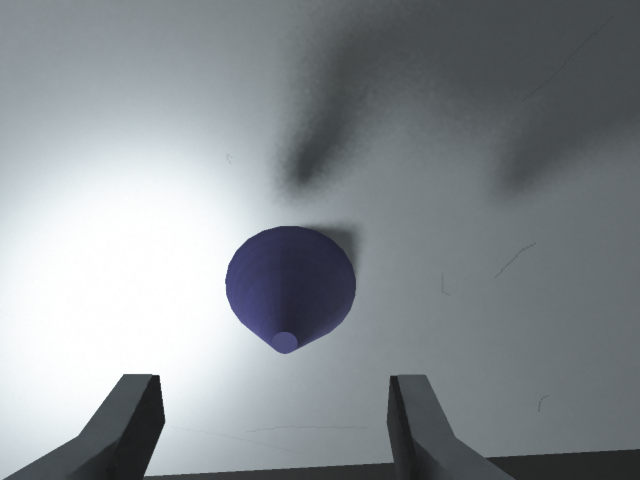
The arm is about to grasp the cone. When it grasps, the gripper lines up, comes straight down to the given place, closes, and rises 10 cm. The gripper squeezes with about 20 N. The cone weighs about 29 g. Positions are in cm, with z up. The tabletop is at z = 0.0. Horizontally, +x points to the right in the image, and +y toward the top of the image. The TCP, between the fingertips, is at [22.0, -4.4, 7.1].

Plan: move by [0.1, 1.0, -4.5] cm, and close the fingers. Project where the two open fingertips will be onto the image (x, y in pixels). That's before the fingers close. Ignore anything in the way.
[200, 285] and [374, 286]

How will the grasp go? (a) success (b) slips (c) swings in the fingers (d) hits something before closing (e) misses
b
